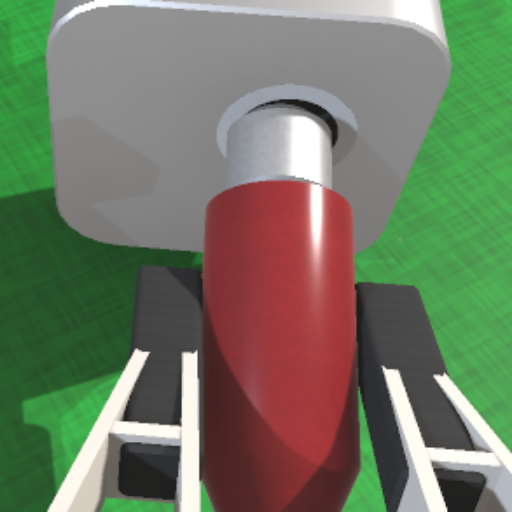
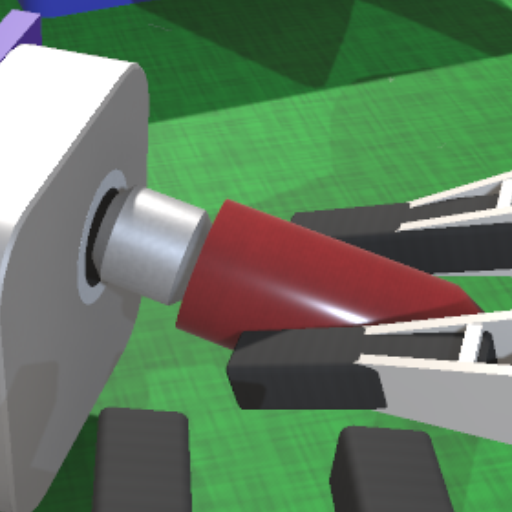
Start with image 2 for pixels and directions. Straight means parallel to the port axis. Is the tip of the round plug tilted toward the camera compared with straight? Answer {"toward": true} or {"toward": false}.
{"toward": true}
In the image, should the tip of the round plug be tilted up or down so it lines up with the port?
down
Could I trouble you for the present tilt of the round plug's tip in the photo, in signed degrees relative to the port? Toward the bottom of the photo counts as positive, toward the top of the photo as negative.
-8°
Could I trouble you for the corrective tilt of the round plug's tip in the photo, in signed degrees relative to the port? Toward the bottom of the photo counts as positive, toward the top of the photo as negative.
+8°
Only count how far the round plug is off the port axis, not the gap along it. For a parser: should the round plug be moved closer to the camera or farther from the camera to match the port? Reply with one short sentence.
It should be moved farther from the camera.
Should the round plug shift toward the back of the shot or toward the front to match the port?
Toward the back
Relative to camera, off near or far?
Near
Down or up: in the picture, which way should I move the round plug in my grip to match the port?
down
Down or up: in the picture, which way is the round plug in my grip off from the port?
up
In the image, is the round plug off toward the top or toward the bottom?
Top
